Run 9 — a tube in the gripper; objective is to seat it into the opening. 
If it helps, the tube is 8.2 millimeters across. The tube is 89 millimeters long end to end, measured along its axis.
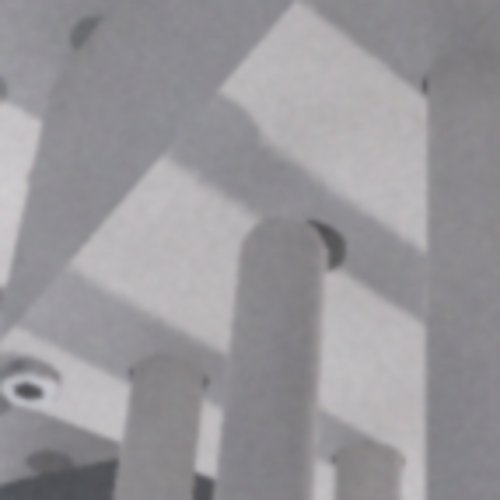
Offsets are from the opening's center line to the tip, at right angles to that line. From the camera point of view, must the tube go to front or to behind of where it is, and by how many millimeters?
To behind, 9.9 mm

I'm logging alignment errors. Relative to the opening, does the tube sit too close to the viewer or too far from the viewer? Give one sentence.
It sits too close to the viewer.

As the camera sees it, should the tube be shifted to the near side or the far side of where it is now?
the far side

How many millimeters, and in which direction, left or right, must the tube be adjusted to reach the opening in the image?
1.9 mm, right

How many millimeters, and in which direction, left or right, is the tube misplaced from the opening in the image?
1.9 mm, left
